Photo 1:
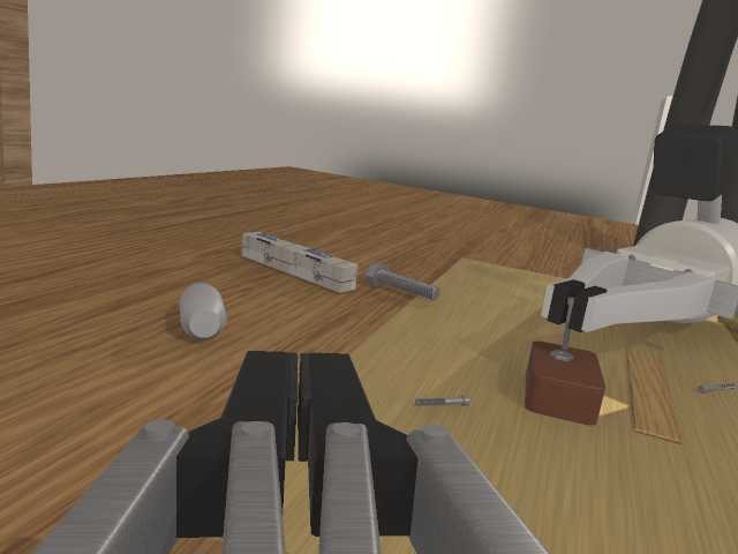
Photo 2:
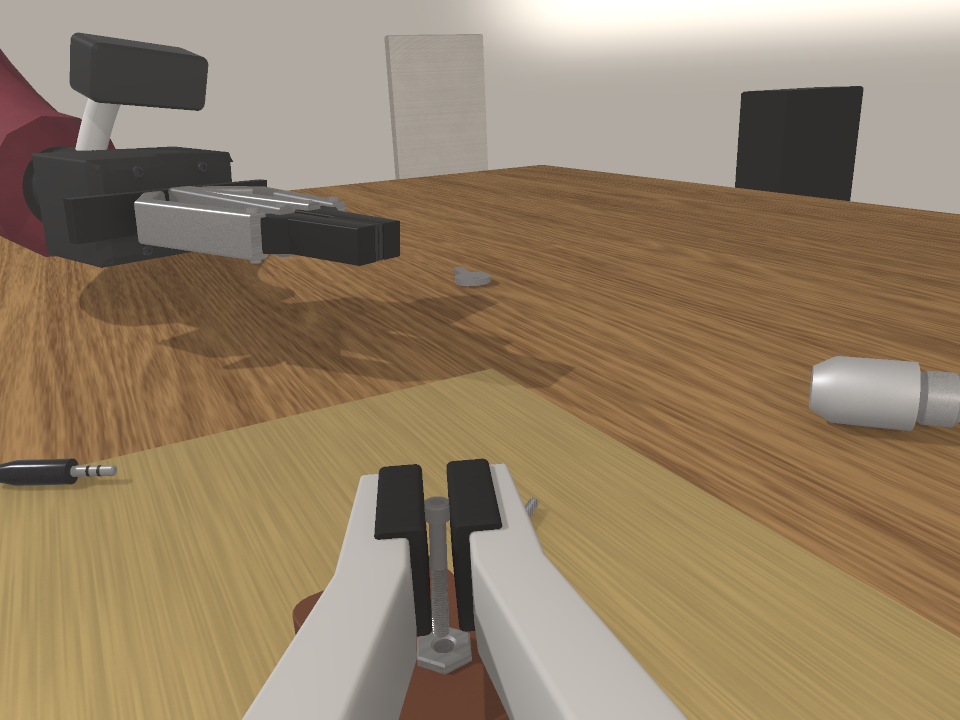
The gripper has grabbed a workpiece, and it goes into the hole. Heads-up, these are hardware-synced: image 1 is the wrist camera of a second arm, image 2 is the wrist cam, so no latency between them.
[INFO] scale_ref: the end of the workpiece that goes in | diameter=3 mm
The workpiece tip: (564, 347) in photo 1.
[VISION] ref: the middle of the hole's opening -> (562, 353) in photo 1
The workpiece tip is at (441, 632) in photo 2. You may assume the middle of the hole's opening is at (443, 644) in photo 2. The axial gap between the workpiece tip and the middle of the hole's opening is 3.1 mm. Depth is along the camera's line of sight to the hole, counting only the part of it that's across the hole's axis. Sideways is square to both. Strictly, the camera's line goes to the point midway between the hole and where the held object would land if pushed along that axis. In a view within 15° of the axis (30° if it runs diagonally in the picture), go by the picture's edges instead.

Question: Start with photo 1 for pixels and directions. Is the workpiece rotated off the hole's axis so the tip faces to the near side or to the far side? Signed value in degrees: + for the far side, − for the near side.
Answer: +1.2
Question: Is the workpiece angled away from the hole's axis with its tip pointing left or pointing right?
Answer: right
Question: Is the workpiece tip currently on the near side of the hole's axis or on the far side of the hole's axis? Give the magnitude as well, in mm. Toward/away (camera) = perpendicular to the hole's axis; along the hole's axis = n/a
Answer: far side, 0.5 mm
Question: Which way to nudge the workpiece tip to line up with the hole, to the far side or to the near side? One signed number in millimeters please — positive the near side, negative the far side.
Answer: +0.5
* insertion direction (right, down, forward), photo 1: [-0.12, 0.96, 0.26]
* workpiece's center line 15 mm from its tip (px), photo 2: (438, 558)
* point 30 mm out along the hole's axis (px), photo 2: (432, 495)
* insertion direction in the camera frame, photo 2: [0.04, 0.94, 0.34]
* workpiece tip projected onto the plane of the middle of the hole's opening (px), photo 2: (442, 646)
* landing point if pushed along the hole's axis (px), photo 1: (563, 353)
